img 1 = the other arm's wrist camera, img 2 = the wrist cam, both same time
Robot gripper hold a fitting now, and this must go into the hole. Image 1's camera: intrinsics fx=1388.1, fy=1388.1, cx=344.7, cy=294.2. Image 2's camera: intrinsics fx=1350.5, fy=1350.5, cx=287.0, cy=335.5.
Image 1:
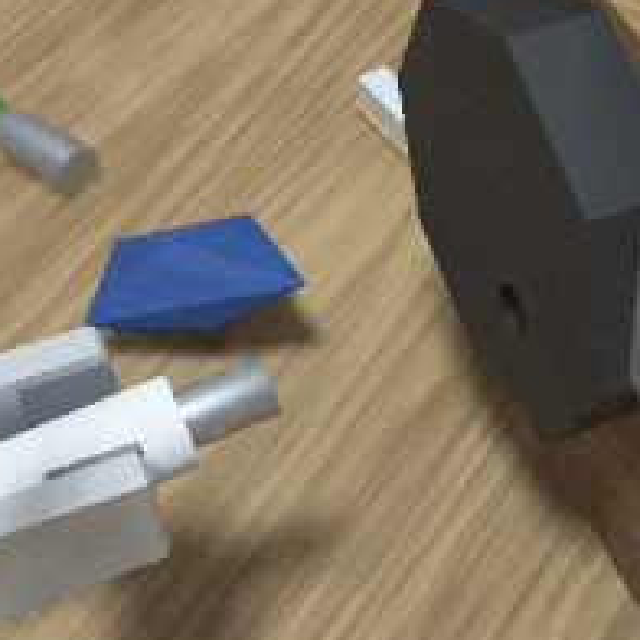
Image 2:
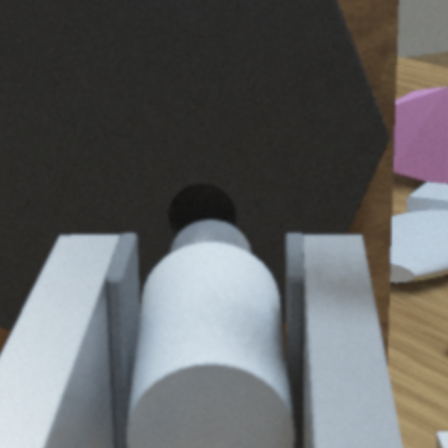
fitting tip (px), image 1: [268, 384]
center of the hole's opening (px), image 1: [512, 313]
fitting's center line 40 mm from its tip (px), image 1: [44, 478]
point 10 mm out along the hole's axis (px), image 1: [462, 330]
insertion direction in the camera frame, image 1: [0.93, -0.30, 0.22]
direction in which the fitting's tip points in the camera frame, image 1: [0.91, -0.37, 0.19]
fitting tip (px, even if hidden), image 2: [210, 257]
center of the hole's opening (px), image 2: [202, 216]
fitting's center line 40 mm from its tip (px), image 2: [210, 400]
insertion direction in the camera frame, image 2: [-0.01, -0.37, 0.93]
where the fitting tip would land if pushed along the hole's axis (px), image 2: [224, 164]
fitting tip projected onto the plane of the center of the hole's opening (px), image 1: [525, 297]
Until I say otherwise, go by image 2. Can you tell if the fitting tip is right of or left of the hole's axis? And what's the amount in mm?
right, 2.2 mm
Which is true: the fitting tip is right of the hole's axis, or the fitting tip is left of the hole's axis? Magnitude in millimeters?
right, 2.2 mm
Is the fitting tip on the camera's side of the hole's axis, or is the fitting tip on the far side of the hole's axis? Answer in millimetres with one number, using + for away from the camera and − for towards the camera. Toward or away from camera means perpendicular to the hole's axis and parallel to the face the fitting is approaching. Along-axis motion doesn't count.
-9.3
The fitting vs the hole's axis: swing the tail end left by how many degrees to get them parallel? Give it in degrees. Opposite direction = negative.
3.1
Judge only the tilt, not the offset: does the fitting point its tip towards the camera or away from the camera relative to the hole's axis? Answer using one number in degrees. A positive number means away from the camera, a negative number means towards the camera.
-3.1
